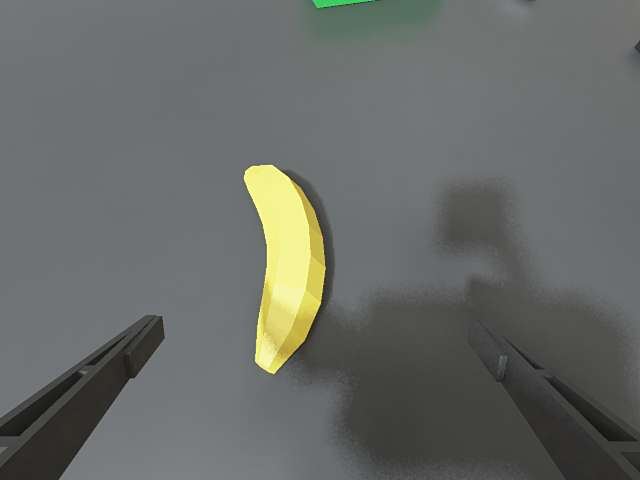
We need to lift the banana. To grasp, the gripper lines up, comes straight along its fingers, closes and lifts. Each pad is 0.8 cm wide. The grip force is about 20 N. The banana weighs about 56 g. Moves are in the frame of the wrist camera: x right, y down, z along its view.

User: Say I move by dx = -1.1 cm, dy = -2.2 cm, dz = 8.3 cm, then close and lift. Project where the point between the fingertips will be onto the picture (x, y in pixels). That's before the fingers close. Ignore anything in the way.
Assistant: (298, 251)

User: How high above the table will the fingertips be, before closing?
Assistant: 1.1 cm

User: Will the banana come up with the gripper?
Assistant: Yes
